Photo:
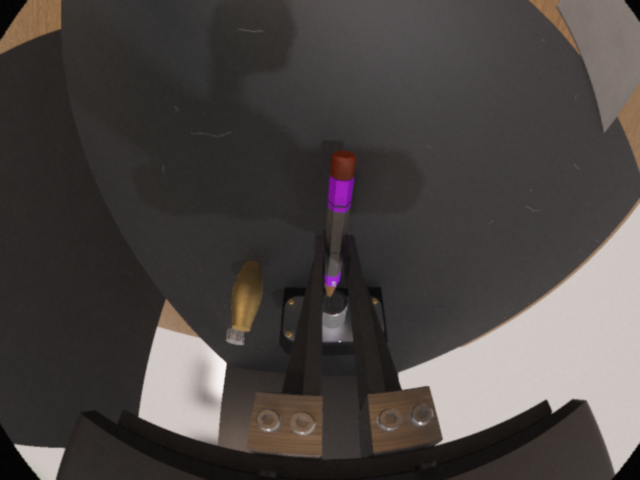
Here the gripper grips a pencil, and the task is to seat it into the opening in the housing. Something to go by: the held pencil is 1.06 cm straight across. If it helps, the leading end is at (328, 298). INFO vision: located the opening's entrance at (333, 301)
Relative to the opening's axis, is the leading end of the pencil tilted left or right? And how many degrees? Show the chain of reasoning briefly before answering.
Leading end at (328, 298)
50 mm back along its center line: (334, 249)
If it were straight, that would be at (329, 258)
The difference has a component of 4.2 px right
At about 1.83 px/mm, that's 4.2 / 1.83 = 2.3 mm
Its rear end leans asin(2.3 / 50) = 3° that way, so its leading end points left
So: 3 degrees left

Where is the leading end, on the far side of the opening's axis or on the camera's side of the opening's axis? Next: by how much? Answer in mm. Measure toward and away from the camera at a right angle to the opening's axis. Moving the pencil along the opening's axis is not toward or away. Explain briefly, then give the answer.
Leading end at (328, 298), opening at (333, 301)
Gap along the axis ≈ 7.3 mm
Pushed straight in, it lands at (328, 303)
Its miss has a component of 1.3 px towards the camera
Scale that way ≈ 1.21 px/mm
Offset = 1.3 / 1.21 = 1.1 mm
So: 1.1 mm to the camera's side

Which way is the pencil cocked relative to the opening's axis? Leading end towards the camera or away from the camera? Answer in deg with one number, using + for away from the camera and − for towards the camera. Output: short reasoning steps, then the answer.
If it were straight, the pencil would be seen about 26° from end-on
It's seen about 33° from end-on
Its rear end leans 33 - 26 = 7° away from the camera, so its leading end points towards the camera
So: -7

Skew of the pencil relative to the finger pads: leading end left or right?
Left

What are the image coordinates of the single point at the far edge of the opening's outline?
(333, 292)

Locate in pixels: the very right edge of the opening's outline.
(344, 302)

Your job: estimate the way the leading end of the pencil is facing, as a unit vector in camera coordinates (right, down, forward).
[-0.05, 0.76, 0.65]

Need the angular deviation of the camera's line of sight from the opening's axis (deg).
25

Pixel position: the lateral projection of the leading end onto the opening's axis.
(333, 297)
